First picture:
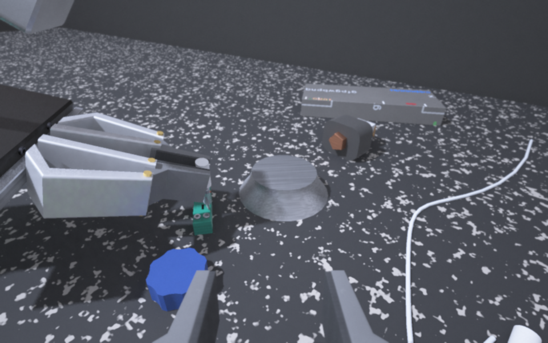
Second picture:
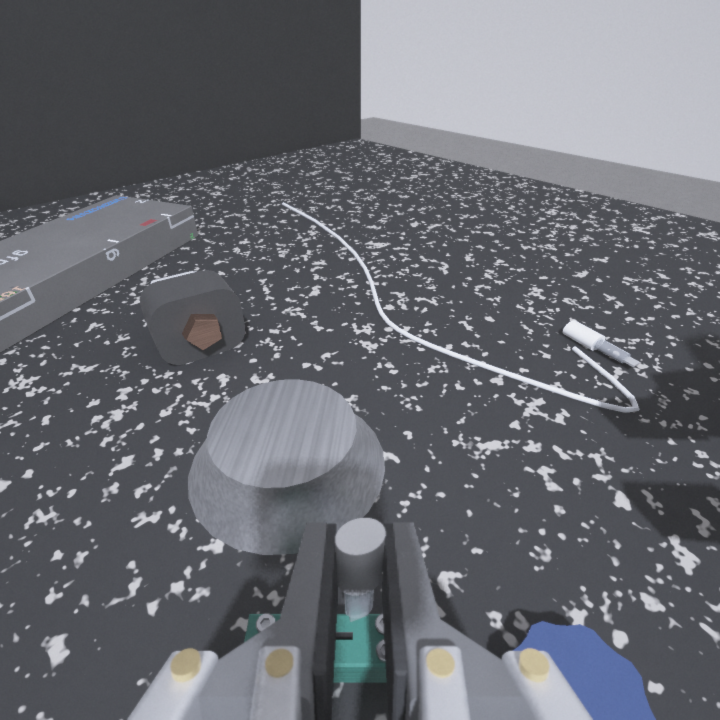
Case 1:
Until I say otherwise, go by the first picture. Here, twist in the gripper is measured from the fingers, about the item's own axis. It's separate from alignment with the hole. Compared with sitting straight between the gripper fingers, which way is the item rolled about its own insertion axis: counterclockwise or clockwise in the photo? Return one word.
counterclockwise
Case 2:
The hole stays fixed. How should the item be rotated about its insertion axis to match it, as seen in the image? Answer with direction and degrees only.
clockwise 20.1 degrees
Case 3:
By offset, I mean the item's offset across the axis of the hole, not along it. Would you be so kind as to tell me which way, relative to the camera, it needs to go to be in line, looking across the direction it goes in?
Away from the camera
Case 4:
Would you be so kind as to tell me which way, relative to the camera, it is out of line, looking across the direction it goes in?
Toward the camera
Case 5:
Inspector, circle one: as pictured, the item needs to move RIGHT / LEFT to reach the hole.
Left
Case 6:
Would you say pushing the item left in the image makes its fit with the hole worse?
No
